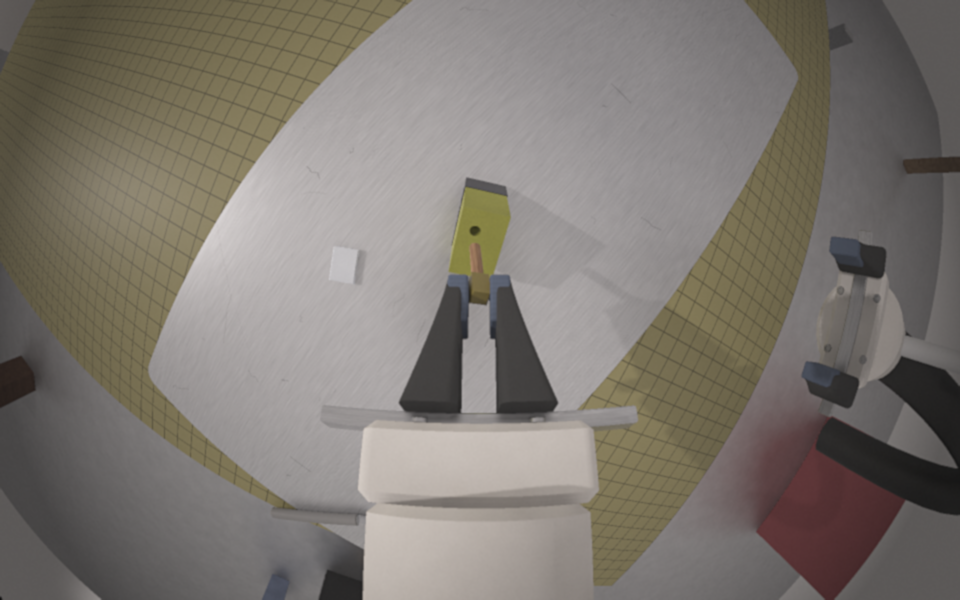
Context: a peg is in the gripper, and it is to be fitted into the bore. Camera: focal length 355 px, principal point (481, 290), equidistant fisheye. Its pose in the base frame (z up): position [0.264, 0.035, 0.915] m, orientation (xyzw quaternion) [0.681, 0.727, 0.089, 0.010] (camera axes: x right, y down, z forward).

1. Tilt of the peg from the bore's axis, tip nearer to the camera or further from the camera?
nearer
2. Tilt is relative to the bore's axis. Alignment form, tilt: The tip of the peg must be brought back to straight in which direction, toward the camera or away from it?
The tip must be brought back 4.8° away from the camera.
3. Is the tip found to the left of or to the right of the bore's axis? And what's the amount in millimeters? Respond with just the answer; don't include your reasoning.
right, 0.2 mm
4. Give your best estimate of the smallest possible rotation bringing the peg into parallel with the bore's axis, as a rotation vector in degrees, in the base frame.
[4, -4, -2]
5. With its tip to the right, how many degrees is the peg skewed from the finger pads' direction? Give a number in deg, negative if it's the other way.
-3.8
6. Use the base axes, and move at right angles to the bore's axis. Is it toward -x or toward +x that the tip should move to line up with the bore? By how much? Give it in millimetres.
-x, 3.3 mm
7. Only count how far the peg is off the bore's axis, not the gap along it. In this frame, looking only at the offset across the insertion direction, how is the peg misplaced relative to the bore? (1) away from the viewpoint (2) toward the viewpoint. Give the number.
1
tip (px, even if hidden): (474, 246)
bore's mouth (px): (475, 230)
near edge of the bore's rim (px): (475, 225)
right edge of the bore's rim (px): (480, 231)
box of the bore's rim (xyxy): [469, 225, 480, 236]
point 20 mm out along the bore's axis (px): (474, 251)
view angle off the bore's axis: 25.3°
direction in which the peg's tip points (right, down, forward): [-0.07, -0.64, 0.77]
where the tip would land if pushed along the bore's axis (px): (475, 238)
